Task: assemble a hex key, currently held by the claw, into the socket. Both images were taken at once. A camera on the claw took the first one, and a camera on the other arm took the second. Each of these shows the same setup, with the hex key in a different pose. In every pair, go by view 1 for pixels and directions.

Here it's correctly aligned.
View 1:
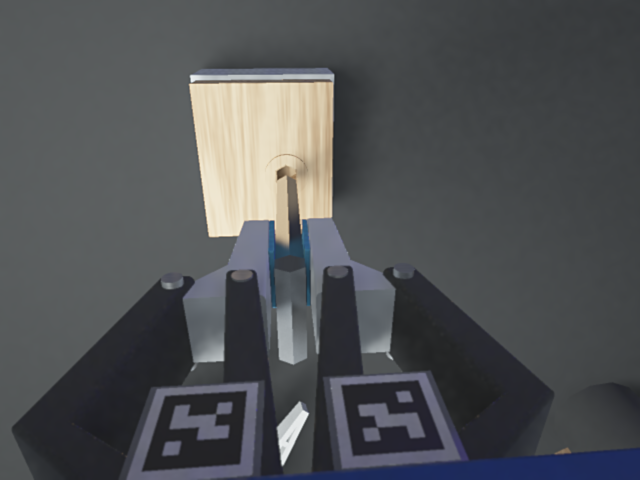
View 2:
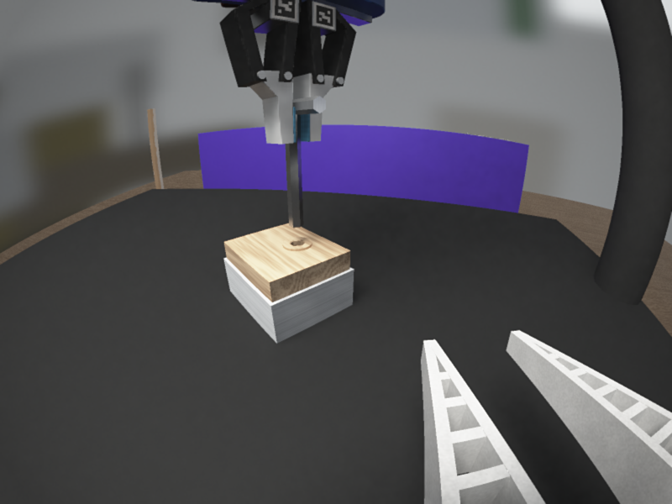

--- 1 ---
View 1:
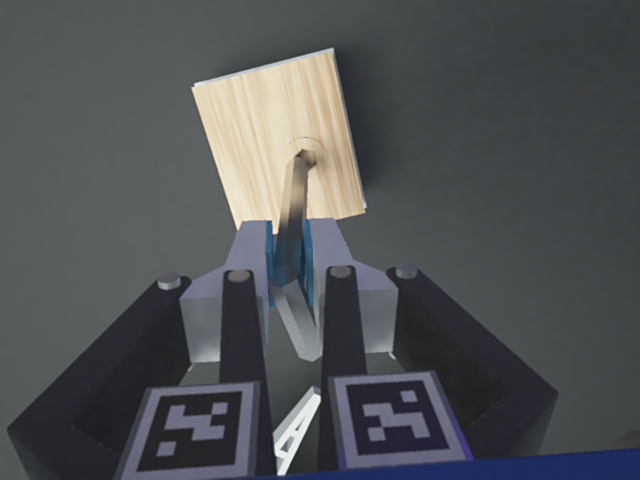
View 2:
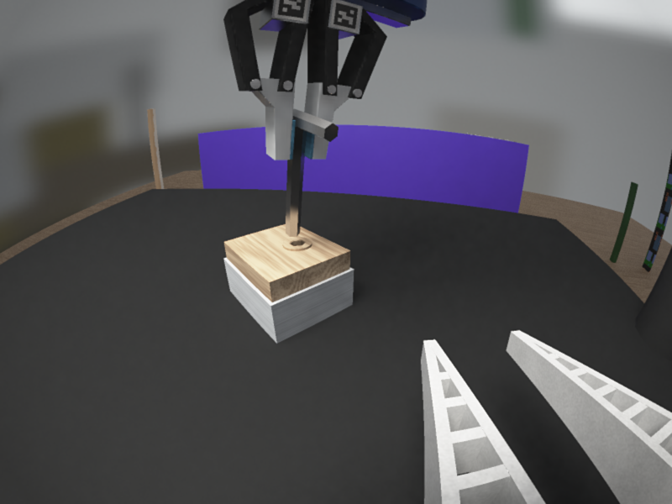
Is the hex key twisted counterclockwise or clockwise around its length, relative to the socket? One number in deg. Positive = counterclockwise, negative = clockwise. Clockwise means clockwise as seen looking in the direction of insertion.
+1

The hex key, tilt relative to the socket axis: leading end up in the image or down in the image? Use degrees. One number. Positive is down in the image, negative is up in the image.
-16

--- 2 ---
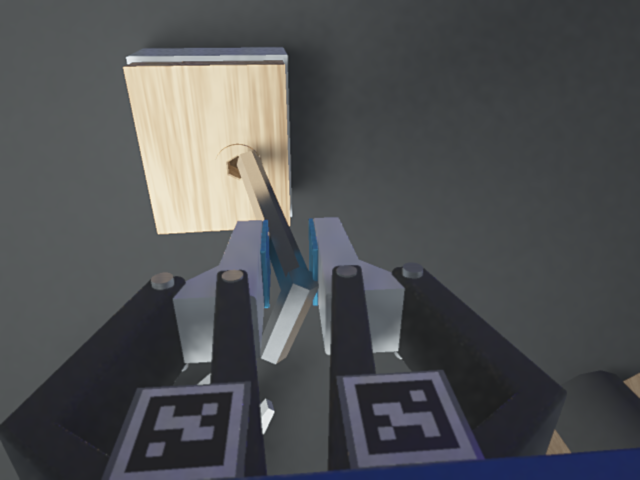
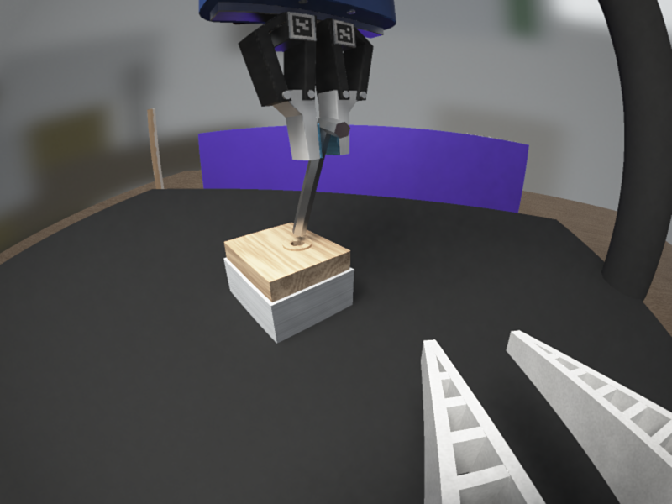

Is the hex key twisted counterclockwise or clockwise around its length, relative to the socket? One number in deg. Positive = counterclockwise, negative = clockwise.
-18

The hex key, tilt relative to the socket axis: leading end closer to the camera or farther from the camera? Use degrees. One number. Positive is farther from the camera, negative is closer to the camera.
-9

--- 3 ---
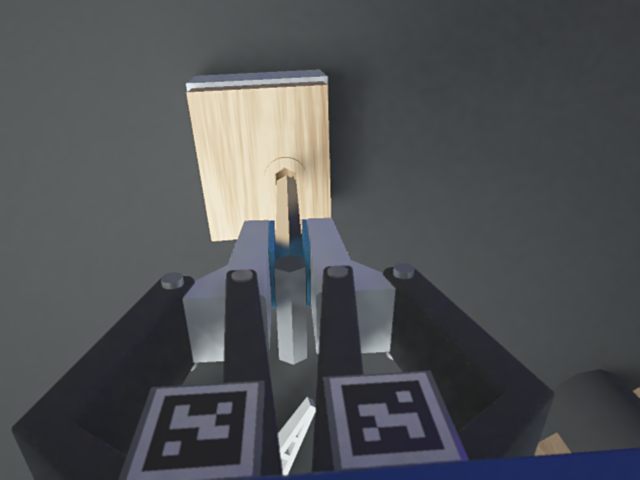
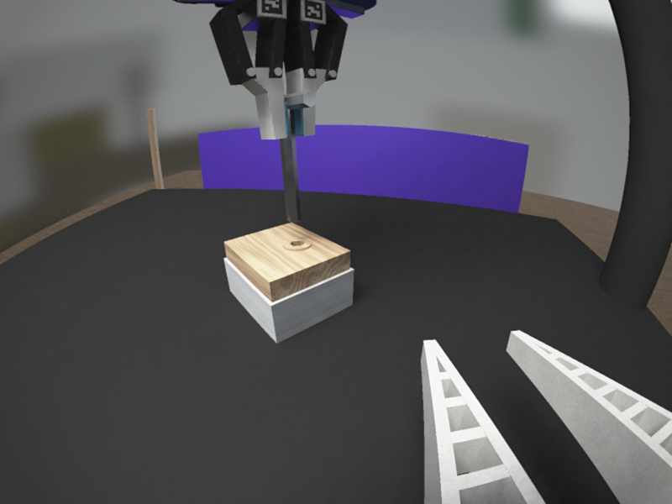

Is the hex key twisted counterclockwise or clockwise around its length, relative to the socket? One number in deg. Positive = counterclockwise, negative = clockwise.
-2

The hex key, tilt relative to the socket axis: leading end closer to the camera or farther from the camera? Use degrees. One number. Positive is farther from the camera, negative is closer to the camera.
+1

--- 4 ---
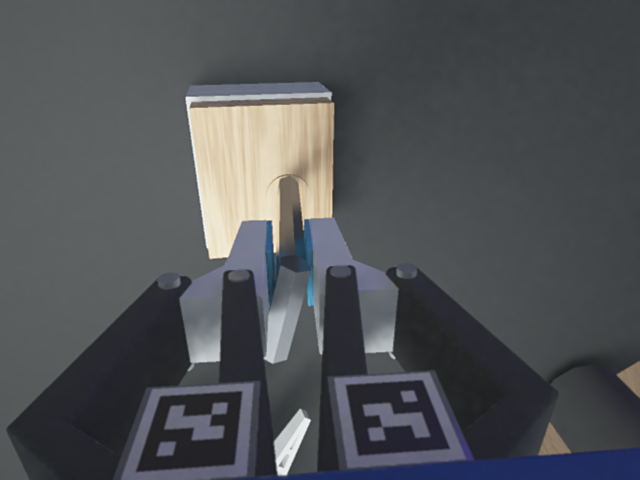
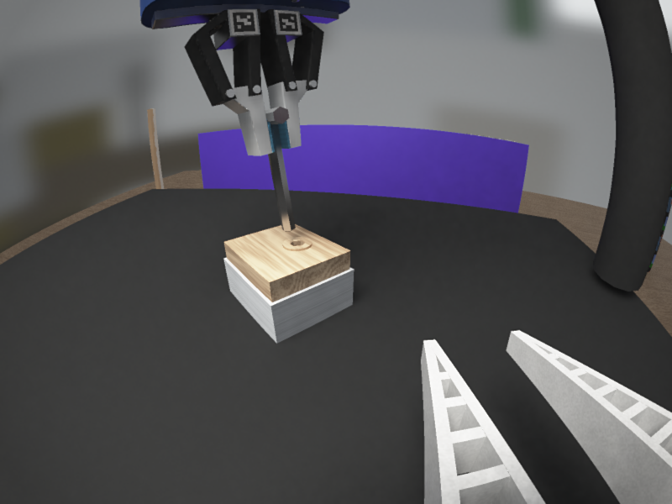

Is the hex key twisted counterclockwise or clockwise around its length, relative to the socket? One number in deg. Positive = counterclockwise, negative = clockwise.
-14

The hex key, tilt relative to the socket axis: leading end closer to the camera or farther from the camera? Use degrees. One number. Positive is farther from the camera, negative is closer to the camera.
+4
